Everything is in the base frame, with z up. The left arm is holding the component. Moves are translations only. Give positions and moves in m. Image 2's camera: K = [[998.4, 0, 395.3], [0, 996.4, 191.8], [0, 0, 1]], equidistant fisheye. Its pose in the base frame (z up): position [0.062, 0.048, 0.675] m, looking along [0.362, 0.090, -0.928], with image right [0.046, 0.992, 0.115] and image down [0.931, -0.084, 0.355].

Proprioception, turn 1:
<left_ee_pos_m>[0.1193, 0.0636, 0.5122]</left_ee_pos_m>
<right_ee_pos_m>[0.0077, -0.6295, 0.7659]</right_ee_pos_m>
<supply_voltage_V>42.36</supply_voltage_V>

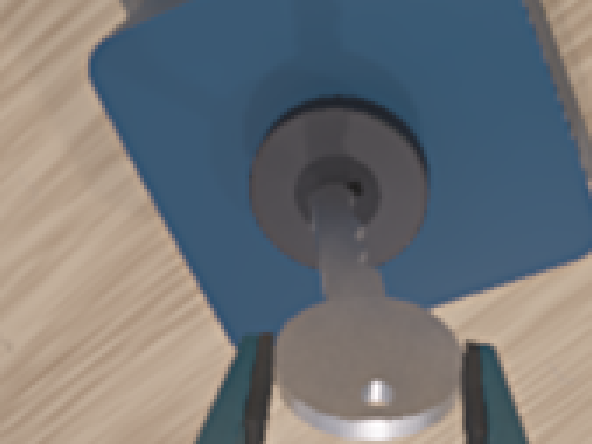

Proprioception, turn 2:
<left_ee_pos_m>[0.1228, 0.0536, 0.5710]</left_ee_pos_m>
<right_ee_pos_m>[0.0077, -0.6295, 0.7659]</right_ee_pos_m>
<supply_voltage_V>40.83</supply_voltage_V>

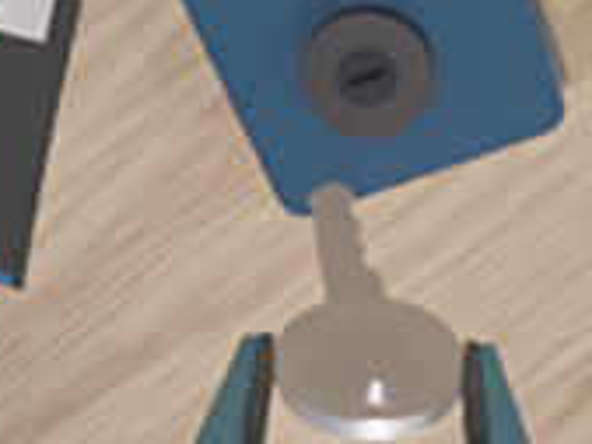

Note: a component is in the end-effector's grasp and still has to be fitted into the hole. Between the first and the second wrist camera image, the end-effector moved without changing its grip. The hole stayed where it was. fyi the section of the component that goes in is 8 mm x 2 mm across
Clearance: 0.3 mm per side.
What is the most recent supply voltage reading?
40.83 V
